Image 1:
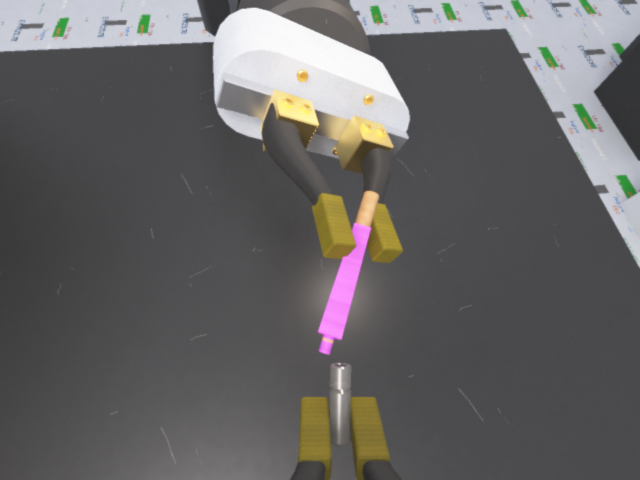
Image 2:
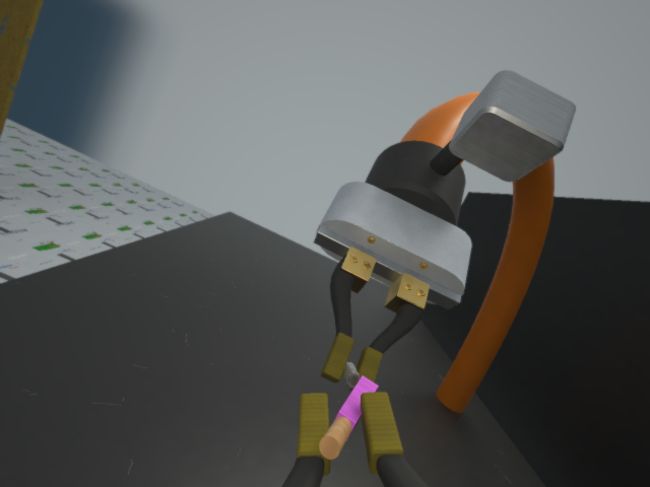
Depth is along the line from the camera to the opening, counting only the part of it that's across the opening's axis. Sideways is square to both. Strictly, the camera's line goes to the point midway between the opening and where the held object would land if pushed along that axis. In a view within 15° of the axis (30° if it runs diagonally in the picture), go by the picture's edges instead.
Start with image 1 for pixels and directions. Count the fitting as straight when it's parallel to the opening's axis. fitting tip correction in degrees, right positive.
16

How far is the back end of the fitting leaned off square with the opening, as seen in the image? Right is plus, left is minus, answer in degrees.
16°

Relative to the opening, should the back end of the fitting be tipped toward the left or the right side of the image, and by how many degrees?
Toward the left side, 16 degrees

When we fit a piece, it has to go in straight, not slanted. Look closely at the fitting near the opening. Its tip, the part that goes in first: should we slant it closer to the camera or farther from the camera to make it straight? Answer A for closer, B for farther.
B

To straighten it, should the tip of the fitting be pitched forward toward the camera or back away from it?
The tip should be pitched back away from the camera.

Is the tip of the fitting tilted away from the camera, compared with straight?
No

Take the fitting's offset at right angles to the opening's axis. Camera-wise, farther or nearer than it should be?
Nearer

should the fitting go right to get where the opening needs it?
yes

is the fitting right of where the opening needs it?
no

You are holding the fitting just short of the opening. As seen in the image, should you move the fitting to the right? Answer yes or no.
Yes
